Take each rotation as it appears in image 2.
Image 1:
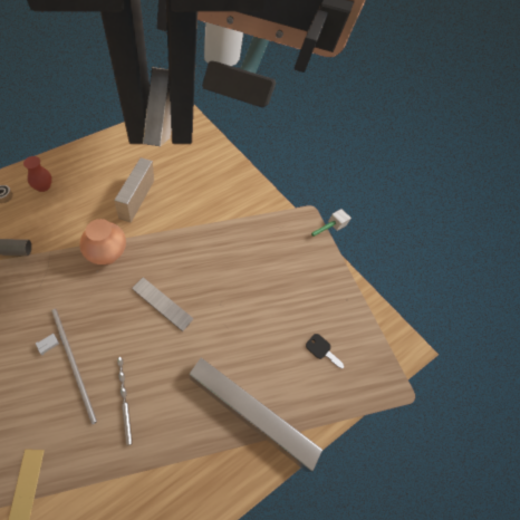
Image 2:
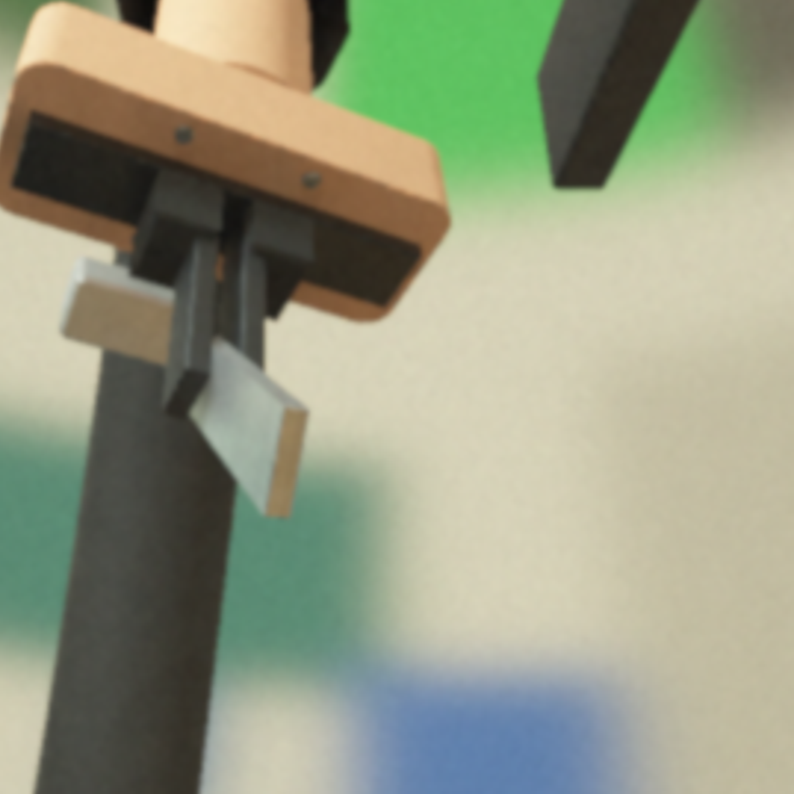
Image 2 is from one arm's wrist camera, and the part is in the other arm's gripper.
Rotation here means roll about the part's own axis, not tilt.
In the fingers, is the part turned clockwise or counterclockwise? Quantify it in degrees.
8° counterclockwise
